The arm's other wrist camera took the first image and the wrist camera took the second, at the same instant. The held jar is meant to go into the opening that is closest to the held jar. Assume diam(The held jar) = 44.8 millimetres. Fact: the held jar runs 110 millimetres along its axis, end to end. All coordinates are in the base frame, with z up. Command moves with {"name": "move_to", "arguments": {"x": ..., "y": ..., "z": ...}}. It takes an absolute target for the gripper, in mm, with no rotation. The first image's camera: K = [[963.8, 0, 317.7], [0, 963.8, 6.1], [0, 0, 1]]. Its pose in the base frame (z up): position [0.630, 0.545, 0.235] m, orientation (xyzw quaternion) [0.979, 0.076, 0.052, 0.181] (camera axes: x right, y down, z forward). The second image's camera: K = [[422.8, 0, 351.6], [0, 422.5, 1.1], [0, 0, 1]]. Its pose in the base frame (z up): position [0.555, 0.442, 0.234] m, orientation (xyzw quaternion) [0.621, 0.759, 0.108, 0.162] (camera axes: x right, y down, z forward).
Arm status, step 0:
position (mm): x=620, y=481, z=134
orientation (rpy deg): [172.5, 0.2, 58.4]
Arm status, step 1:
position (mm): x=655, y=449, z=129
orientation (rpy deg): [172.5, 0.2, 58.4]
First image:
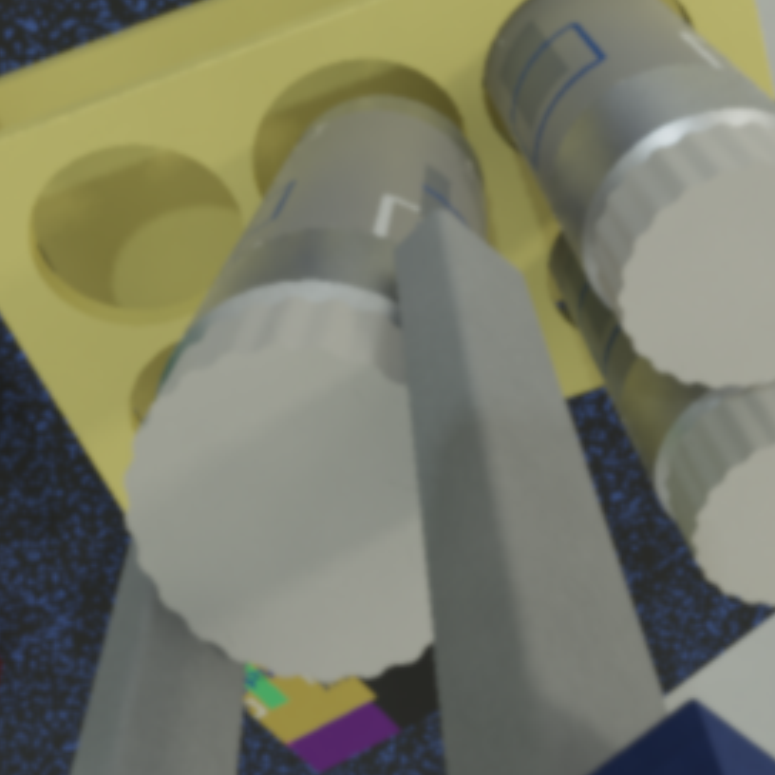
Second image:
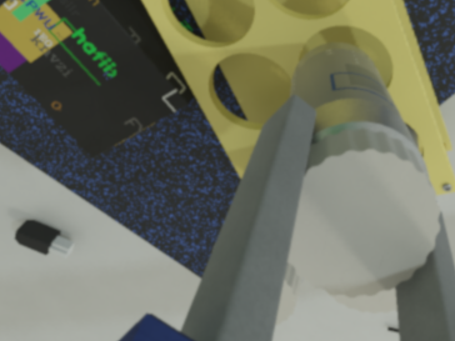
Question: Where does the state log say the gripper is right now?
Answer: x=655, y=449, z=129
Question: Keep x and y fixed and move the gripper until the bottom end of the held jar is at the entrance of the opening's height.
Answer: {"name": "move_to", "arguments": {"x": 655, "y": 449, "z": 122}}
